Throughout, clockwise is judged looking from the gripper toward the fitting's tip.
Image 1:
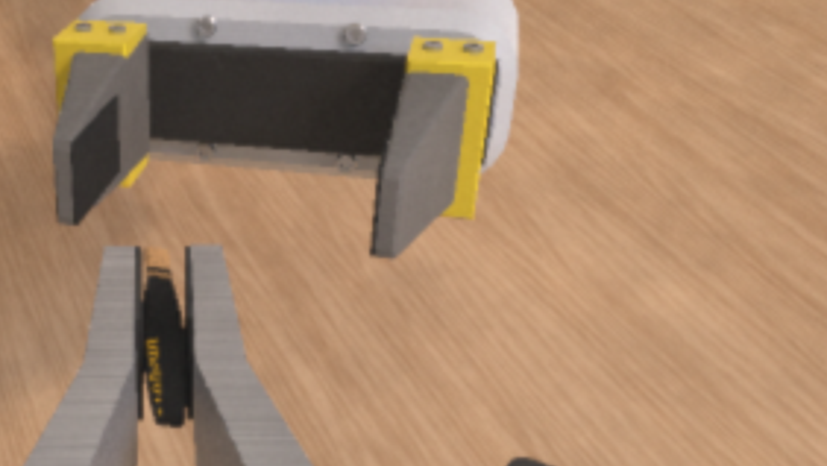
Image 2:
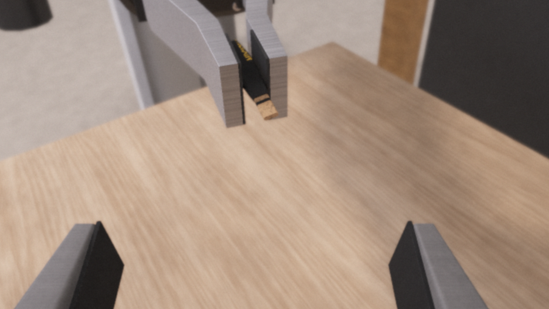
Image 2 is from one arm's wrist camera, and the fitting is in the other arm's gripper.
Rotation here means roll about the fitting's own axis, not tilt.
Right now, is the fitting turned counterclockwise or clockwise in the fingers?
Clockwise

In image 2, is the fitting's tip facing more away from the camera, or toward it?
Toward
